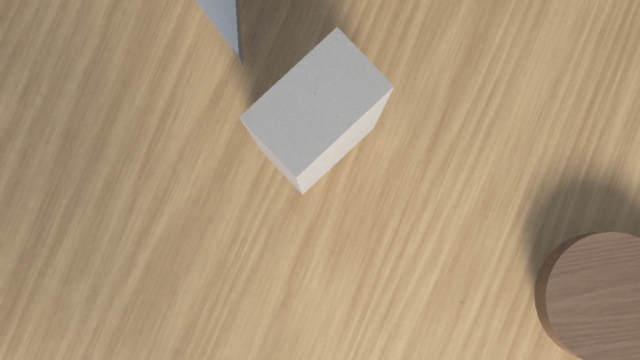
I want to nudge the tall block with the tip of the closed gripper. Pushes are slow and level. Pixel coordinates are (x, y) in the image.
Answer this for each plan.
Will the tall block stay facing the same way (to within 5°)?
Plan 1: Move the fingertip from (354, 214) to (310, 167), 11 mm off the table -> No.
